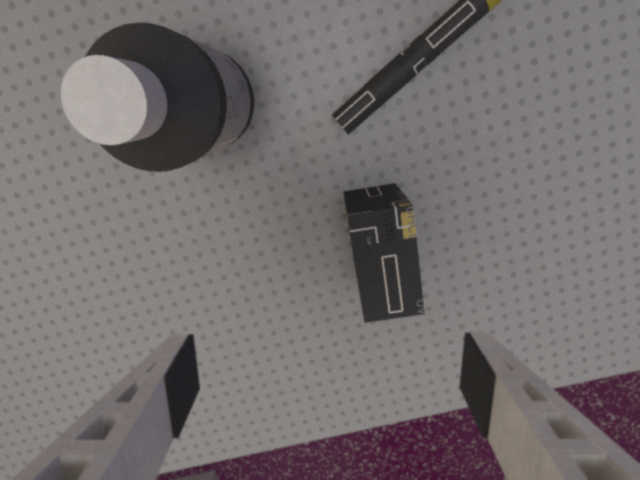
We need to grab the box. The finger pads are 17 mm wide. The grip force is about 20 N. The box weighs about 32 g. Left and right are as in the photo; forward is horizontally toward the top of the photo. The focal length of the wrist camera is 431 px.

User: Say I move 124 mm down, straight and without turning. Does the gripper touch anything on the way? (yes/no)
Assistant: yes
